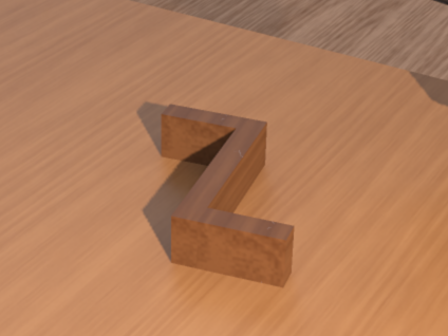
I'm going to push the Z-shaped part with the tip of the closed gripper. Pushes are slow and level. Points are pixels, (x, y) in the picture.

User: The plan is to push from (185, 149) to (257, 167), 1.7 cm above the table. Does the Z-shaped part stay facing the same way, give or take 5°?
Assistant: No.
